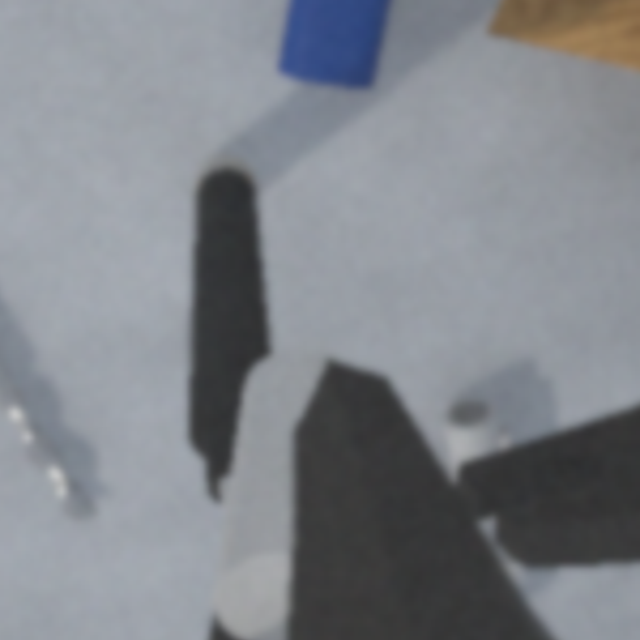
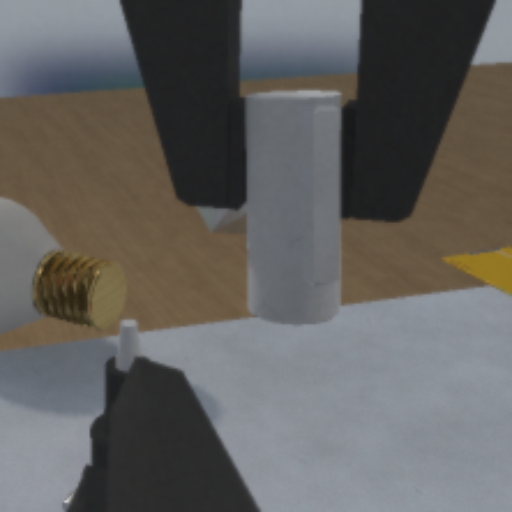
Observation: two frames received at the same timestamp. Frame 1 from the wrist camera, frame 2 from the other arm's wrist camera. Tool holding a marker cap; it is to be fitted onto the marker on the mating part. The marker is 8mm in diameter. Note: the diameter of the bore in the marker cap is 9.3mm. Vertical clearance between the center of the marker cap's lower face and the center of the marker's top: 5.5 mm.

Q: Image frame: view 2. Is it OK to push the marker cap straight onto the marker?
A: No. Tilt the marker cap's back end 2 degrees right and 7 degrees closer to the camera, pivoting on its leading end. Move the marker cap 23 mm left and 5 mm farther from the camera. Then guide it straight on.

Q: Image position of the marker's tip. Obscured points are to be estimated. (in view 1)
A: x=236, y=523

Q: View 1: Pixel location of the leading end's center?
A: x=303, y=395

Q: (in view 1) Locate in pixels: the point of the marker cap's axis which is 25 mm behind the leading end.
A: x=289, y=570

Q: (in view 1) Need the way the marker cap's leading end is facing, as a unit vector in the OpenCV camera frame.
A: [0.08, -0.42, 0.91]

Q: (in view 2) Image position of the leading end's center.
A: x=293, y=310

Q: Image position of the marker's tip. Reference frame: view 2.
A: x=128, y=322

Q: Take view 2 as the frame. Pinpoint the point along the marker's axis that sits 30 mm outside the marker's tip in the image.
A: x=126, y=122

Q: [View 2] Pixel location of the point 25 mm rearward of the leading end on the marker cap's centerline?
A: x=293, y=125

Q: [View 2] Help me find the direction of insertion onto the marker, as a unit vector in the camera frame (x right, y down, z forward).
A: [0.03, 0.95, 0.30]

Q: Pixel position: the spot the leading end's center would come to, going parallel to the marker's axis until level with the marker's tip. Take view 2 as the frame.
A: x=291, y=347

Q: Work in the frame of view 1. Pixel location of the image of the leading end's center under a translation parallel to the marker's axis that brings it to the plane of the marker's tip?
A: x=299, y=365

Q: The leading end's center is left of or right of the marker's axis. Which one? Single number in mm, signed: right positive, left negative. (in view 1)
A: 8

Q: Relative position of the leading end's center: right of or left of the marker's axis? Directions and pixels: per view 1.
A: Right

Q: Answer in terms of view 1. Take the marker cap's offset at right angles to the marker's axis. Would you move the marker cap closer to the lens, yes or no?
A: No

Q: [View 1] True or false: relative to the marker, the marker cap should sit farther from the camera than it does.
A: True
